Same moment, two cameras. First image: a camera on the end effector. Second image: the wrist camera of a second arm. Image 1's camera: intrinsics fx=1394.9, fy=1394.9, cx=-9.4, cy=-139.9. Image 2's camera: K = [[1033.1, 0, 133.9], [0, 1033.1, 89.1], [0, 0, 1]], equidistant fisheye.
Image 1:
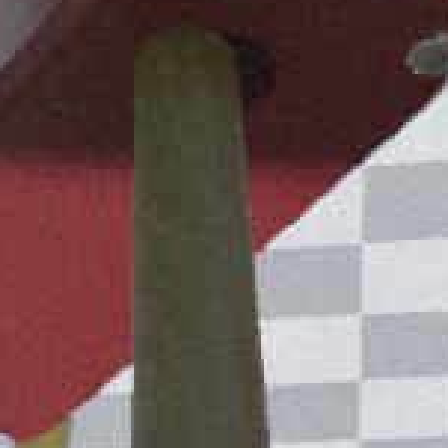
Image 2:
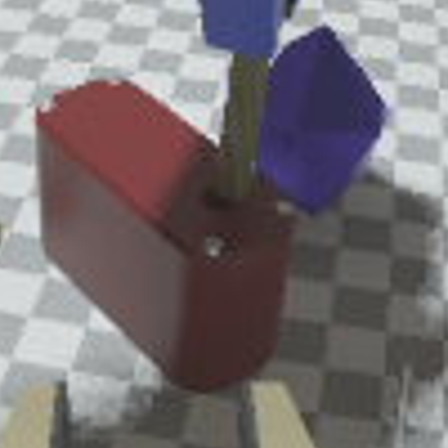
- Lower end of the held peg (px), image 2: (231, 191)
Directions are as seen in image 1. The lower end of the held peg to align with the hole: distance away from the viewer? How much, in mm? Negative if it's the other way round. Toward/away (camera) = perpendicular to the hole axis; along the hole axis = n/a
+2.4
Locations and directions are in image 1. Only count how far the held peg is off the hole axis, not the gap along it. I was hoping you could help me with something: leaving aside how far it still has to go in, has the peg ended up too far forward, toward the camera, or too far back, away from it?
forward
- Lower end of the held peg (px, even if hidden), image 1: (185, 60)
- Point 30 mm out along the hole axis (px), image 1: (272, 398)
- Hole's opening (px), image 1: (224, 74)
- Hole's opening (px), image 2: (219, 199)
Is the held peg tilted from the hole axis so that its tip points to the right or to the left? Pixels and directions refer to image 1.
Right
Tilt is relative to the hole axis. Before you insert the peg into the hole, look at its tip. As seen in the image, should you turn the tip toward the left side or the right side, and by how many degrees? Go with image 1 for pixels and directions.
The left side, 3 degrees
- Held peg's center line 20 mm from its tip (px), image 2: (242, 117)
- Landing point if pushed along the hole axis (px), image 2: (231, 192)
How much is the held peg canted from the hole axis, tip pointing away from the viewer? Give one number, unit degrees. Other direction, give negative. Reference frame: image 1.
+2
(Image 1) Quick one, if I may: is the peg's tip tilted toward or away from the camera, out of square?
Away
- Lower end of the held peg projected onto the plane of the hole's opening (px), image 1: (184, 57)
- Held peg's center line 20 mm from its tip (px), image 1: (192, 251)
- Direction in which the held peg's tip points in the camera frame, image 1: [0.09, -0.54, 0.84]
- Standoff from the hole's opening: 0.4 mm
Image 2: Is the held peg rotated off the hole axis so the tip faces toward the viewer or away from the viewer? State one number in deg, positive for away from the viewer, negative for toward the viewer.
-3
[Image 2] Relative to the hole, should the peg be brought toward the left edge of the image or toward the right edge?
It should be brought toward the left edge.
